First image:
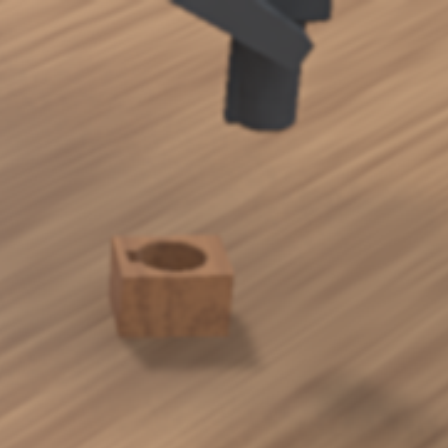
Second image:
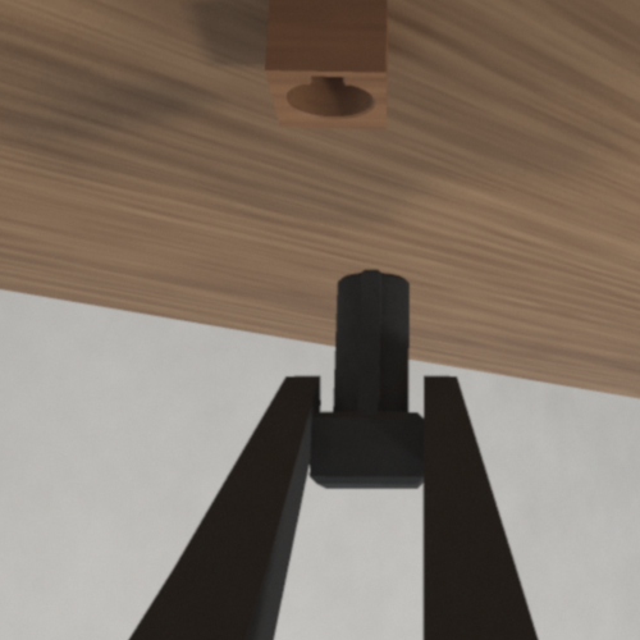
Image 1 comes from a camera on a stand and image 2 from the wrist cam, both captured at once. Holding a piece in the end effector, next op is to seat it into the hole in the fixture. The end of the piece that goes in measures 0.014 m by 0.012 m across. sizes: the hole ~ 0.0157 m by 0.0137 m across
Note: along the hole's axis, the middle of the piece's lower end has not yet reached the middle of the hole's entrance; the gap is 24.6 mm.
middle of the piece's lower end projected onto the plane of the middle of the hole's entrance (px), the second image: [376, 142]
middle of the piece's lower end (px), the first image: [264, 121]
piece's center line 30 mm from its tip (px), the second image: [369, 467]
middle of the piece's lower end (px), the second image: [373, 280]
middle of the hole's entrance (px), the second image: [329, 101]
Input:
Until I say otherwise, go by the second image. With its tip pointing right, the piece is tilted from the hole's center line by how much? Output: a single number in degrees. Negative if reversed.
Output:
0
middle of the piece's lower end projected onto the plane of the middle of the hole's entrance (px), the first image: [252, 238]
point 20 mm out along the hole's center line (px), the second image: [324, 222]
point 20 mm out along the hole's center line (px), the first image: [179, 160]
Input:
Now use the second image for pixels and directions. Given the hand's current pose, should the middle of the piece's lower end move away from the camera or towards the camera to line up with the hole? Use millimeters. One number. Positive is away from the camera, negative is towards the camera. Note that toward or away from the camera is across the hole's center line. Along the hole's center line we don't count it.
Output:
-16.9
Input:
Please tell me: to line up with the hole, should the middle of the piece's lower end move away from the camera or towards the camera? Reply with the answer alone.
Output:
towards
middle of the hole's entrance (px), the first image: [172, 255]
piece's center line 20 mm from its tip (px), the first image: [274, 21]
